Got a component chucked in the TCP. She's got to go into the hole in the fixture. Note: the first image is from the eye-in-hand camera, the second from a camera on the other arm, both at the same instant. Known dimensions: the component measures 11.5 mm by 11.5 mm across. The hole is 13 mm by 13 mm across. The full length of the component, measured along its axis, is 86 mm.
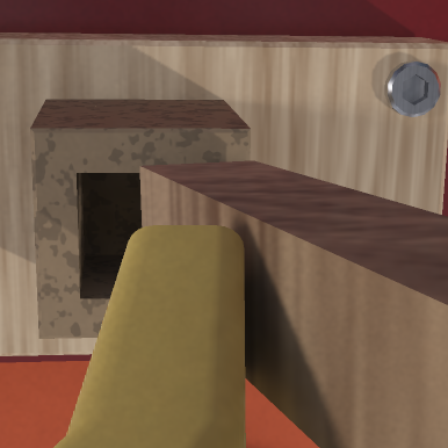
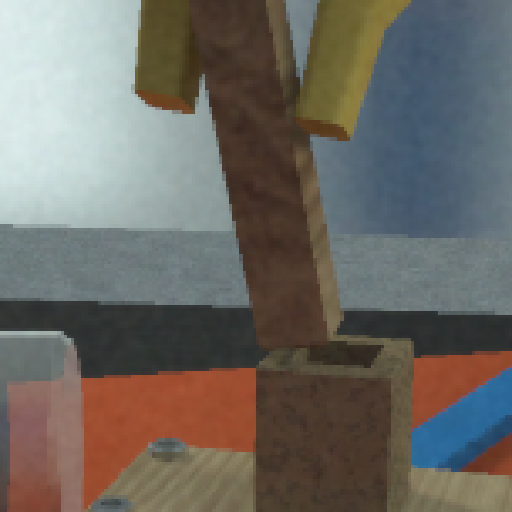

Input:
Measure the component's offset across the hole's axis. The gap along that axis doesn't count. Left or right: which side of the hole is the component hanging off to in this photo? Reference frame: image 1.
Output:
right
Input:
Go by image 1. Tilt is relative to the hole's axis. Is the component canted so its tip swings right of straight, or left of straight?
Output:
Left
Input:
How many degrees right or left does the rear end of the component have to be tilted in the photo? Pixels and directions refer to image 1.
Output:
10° left.
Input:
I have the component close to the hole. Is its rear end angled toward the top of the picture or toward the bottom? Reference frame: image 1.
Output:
Top
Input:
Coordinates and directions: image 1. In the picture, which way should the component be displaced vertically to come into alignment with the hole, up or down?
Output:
Down
